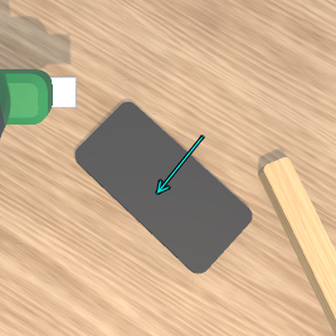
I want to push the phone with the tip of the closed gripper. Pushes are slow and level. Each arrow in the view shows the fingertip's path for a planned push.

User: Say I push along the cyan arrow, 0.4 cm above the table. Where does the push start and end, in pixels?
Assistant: From (202, 137) to (158, 192)

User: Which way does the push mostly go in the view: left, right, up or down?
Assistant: down

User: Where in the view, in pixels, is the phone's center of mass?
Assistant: (162, 185)

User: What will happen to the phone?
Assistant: It slides along with almost no turn.
